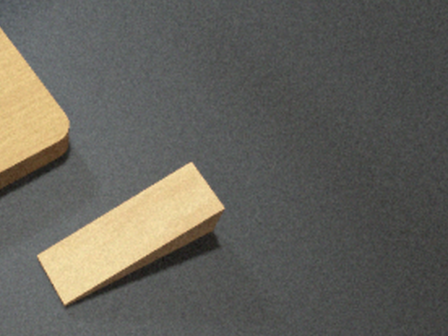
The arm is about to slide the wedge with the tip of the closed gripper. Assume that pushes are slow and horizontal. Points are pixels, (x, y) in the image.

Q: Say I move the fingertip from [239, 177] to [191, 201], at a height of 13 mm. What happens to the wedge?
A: It slides along with almost no turn.
